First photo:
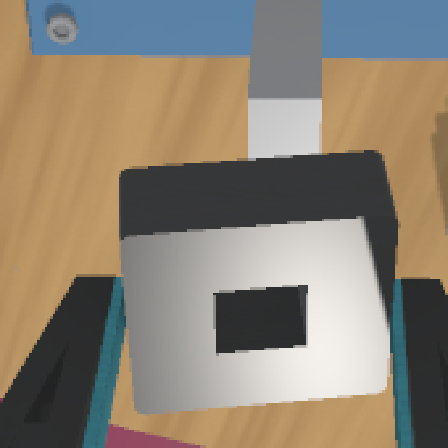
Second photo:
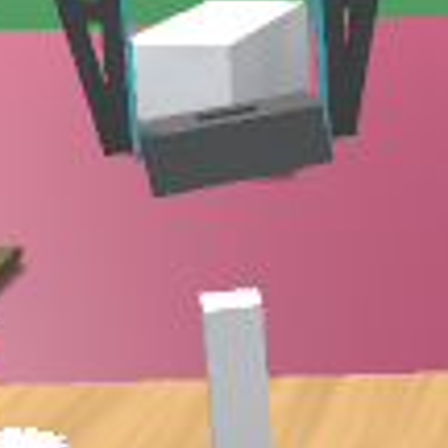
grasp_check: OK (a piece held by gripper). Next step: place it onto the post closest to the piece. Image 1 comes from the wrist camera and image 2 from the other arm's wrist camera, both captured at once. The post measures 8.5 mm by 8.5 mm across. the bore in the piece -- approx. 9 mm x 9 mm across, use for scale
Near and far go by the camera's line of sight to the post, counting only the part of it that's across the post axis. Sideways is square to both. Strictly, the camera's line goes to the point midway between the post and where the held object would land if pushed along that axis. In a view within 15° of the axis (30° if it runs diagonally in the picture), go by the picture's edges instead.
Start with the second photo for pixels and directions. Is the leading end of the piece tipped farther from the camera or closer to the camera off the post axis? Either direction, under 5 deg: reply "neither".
Closer

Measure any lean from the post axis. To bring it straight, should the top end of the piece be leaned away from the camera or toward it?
Lean it 7 degrees toward the camera.

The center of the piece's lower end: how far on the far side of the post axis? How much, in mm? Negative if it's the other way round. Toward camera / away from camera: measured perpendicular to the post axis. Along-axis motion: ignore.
+0.1

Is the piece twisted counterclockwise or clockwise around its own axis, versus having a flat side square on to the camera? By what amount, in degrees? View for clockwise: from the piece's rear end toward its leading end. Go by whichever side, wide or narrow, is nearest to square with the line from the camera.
2 deg counterclockwise
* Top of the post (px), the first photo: (284, 129)
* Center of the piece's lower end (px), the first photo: (253, 249)
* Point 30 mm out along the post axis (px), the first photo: (276, 308)
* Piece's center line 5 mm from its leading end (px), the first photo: (257, 287)
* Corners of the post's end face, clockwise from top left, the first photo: (247, 98), (321, 99), (320, 159), (247, 158)
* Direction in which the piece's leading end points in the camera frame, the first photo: [-0.12, -0.57, 0.81]
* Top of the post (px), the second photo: (231, 299)
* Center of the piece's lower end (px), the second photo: (240, 169)
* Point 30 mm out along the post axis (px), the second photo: (217, 117)
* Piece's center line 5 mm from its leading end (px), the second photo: (233, 138)
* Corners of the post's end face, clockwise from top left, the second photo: (200, 294), (257, 288), (262, 304), (203, 311)
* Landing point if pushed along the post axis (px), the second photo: (248, 297)
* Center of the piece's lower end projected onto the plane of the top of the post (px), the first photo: (261, 129)
